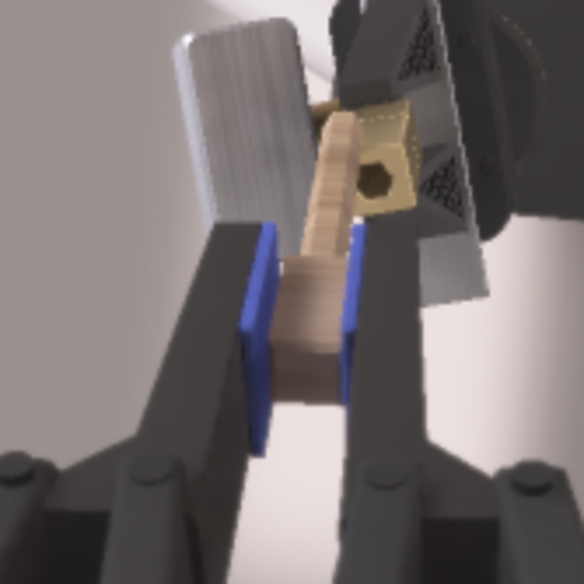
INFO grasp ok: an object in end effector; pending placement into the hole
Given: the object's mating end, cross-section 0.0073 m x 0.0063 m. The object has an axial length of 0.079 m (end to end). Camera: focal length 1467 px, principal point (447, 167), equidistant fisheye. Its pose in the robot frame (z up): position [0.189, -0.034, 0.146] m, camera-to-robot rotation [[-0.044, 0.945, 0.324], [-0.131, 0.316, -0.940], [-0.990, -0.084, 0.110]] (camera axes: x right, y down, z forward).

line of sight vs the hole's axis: 20 deg
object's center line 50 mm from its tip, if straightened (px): (312, 229)
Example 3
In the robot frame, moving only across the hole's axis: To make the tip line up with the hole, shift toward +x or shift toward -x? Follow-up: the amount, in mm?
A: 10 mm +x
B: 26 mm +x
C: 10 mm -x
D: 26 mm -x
A
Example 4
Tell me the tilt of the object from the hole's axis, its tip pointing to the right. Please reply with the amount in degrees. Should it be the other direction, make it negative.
-3
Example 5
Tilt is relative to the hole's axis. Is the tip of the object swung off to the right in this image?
No.
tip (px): (343, 127)
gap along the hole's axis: 1 mm
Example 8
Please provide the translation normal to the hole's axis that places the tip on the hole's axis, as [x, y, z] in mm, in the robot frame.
[10.2, -0.6, -5.4]
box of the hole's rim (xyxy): [352, 163, 392, 200]
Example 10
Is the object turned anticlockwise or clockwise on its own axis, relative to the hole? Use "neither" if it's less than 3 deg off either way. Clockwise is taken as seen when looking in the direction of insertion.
clockwise
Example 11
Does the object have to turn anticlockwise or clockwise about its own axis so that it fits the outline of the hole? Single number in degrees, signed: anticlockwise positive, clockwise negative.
14
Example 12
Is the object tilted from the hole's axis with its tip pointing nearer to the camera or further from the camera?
nearer
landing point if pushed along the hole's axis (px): (344, 126)
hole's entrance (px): (372, 181)
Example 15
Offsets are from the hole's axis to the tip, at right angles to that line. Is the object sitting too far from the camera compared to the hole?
No
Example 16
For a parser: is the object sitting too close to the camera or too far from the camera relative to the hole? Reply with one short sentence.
It is too close to the camera.
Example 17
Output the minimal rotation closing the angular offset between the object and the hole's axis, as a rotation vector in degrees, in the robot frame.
[2, 1, 7]
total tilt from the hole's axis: 7 deg
